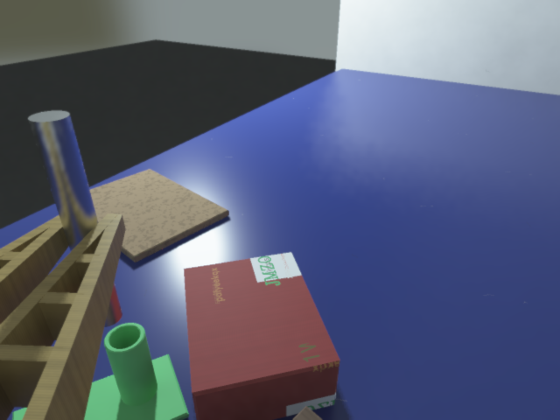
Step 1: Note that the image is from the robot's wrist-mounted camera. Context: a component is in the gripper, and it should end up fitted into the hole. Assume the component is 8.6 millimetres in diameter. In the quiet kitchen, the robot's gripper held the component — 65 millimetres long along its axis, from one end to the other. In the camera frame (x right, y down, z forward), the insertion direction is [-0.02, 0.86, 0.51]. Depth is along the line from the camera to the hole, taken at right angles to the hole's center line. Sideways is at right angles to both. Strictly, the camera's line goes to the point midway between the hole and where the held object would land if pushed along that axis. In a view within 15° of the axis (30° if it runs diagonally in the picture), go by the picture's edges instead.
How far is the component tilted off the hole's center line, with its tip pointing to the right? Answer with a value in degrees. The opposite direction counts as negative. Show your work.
Tip at x=107, y=317
50 mm back along its center line: x=66, y=173
If it were straight, that would be at x=65, y=173
The difference has a component of 1.0 px to the right
At about 4.47 px/mm, that's 1.0 / 4.47 = 0.2 mm
Its back end leans asin(0.2 / 50) = 0° that way
So: 0
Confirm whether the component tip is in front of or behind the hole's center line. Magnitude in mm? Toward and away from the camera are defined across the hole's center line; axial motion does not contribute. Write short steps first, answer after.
Tip at x=107, y=317, hole at x=124, y=336
Gap along the axis ≈ 19.8 mm
Pushed straight in, it lands at x=120, y=358
Its miss has a component of 19.4 px toward the viewer
Scale that way ≈ 2.07 px/mm
Offset = 19.4 / 2.07 = 9.4 mm
So: 9.4 mm in front
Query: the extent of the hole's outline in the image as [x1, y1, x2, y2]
[108, 325, 140, 348]
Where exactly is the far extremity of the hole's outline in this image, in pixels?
x=121, y=326
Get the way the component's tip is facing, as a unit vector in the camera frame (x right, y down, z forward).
[-0.02, 0.86, 0.51]
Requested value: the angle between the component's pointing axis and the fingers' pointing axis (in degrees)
90
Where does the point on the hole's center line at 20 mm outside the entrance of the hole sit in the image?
x=113, y=295
